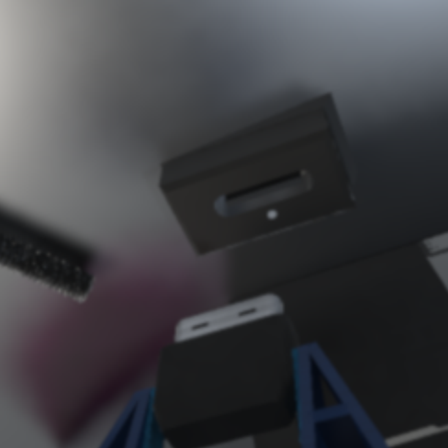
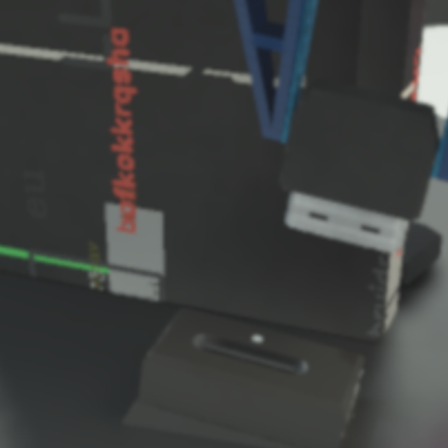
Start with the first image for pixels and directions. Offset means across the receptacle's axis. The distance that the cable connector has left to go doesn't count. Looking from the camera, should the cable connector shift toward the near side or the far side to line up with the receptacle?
Near side
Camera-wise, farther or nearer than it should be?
Farther
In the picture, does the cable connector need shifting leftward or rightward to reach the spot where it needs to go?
It needs shifting rightward.
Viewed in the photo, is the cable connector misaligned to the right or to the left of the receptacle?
Left
